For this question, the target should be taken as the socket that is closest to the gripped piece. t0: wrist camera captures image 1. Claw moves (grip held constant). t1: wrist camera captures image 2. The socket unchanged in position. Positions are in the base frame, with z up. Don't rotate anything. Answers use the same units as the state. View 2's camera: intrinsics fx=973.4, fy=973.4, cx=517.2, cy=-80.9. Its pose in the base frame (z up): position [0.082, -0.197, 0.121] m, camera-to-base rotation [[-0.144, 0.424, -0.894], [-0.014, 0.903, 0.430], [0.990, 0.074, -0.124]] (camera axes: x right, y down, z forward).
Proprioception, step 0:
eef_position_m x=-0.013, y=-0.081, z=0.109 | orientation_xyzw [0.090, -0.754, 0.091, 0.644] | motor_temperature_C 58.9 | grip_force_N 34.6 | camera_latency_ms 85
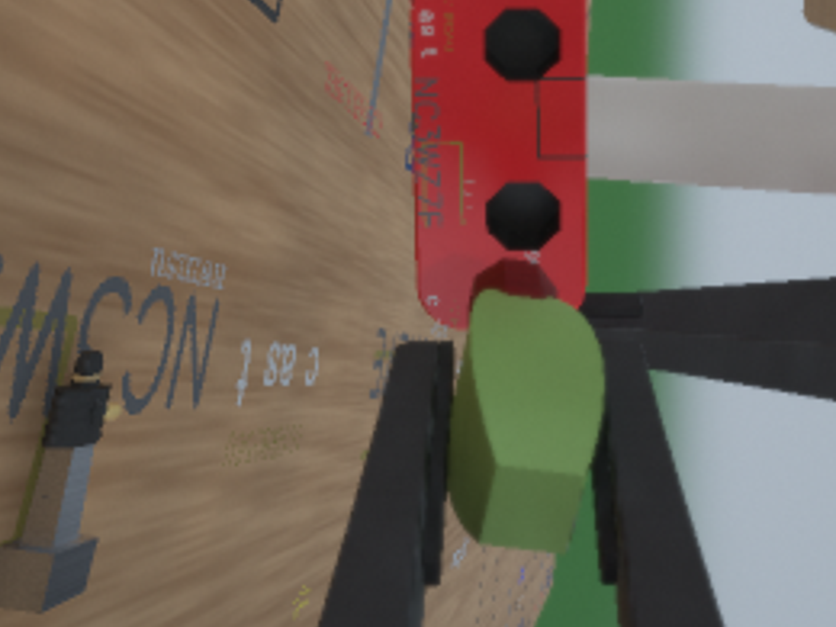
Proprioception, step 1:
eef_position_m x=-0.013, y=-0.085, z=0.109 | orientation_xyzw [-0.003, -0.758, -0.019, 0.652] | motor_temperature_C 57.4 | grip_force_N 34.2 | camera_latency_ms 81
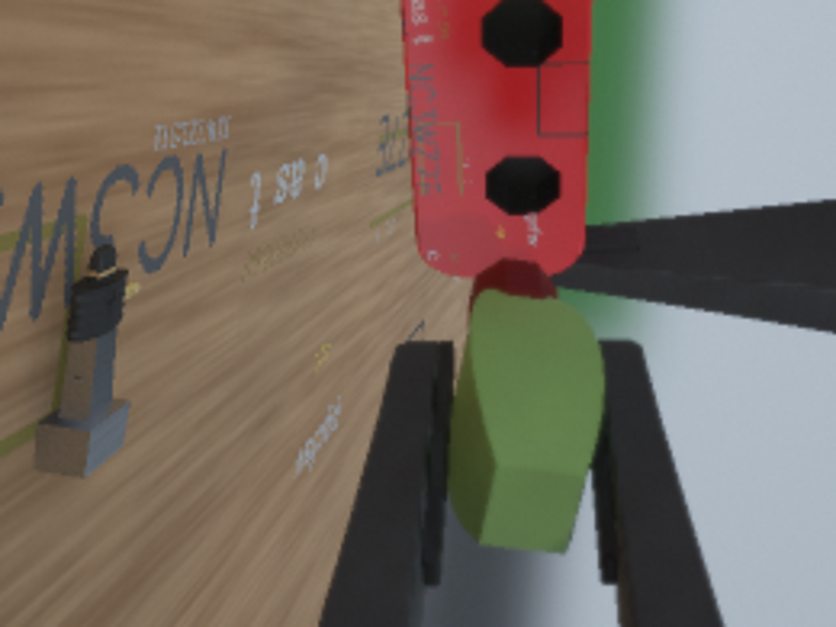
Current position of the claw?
x=-0.013, y=-0.085, z=0.109
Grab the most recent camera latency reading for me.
81 ms
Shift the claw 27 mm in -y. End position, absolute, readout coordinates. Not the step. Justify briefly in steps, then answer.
Now at x=-0.013, y=-0.085, z=0.109
Move by x=0.000, y=-0.027, z=0.000
x: -0.013 + 0.000 = -0.013
y: -0.085 - 0.027 = -0.112
z: 0.109 + 0.000 = 0.109
Answer: x=-0.013, y=-0.112, z=0.109
